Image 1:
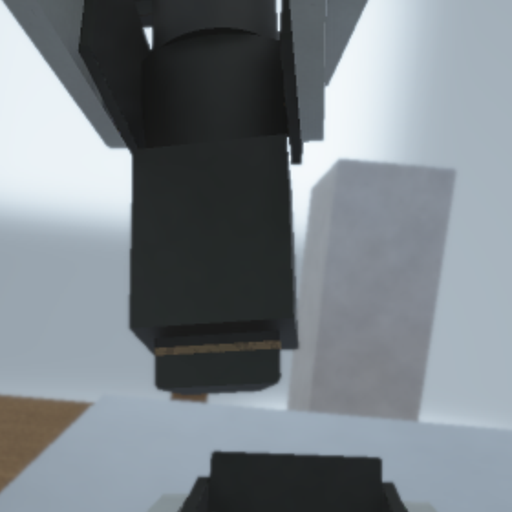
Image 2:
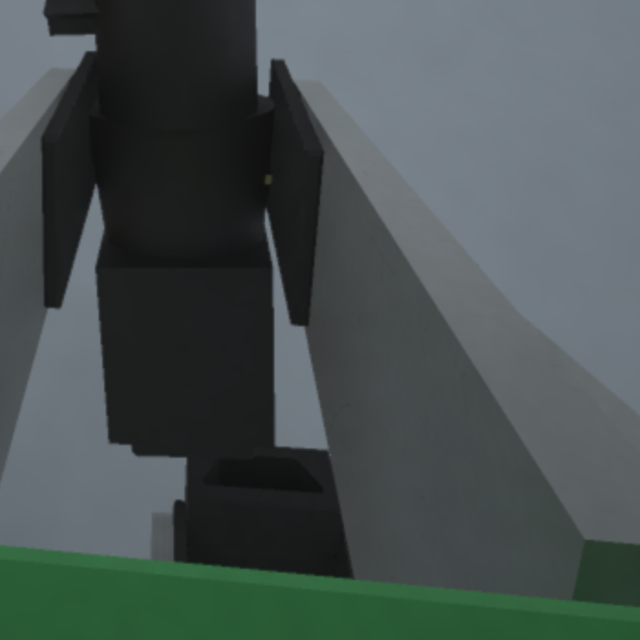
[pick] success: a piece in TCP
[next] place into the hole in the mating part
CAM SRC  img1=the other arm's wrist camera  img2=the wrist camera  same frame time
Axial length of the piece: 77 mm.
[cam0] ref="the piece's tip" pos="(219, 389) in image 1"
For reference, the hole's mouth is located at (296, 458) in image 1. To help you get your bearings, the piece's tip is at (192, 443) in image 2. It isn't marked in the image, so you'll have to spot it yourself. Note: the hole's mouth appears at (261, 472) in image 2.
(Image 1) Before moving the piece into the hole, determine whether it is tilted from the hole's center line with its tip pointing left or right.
Right

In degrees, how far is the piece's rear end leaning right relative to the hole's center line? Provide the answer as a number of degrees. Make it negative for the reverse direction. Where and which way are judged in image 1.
-4.2

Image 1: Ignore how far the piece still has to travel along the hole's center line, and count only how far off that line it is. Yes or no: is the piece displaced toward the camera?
Yes

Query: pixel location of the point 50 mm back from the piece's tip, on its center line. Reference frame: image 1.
(215, 95)

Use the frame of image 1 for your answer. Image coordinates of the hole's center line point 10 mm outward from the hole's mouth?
(298, 392)

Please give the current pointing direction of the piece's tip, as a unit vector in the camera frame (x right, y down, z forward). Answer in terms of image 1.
[0.02, 0.98, -0.22]

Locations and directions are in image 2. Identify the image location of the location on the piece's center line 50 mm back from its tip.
(179, 144)

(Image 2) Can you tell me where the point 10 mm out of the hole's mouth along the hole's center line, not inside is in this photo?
(264, 421)

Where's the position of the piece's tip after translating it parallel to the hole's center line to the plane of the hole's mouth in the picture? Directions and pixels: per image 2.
(190, 491)

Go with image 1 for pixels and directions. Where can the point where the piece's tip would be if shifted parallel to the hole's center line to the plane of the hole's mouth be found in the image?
(215, 451)
